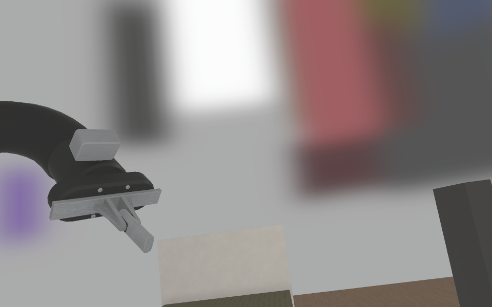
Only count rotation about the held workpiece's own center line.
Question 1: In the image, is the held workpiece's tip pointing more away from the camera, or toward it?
Toward
